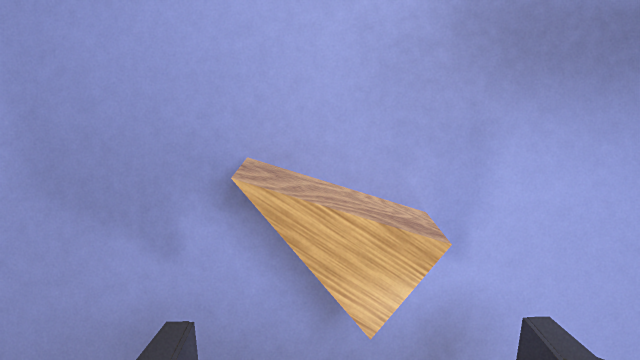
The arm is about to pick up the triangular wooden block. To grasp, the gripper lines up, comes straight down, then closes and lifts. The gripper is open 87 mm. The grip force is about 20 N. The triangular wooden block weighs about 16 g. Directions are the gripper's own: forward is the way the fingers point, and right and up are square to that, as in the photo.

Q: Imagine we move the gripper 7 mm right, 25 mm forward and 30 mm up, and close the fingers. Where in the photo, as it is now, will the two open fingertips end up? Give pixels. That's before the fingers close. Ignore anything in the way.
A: (234, 214) and (511, 211)

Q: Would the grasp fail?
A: No

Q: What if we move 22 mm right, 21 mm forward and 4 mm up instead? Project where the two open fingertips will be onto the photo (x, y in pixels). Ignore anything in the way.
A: (285, 292) and (555, 289)
